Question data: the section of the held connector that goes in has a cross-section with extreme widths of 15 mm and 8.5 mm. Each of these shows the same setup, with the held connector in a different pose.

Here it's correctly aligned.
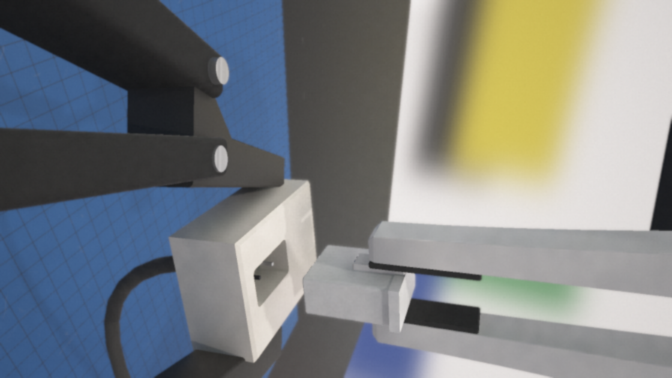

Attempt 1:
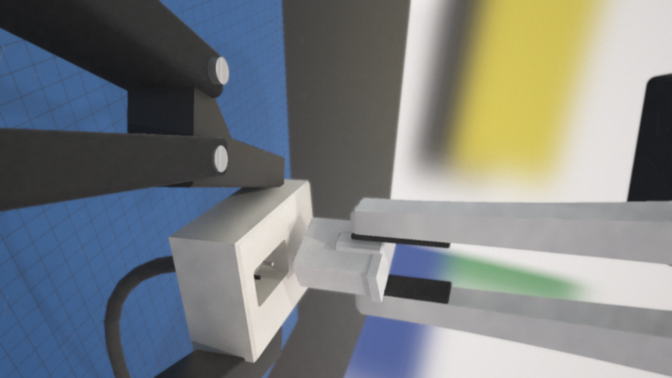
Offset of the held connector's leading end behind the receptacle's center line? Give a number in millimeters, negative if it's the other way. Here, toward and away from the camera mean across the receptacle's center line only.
7.9

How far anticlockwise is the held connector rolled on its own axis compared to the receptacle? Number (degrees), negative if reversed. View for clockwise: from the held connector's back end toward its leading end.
22

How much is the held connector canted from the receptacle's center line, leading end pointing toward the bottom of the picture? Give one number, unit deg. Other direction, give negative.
0

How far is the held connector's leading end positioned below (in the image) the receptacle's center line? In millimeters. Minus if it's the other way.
-5.5
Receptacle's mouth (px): (272, 271)
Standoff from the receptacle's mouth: 4.1 mm
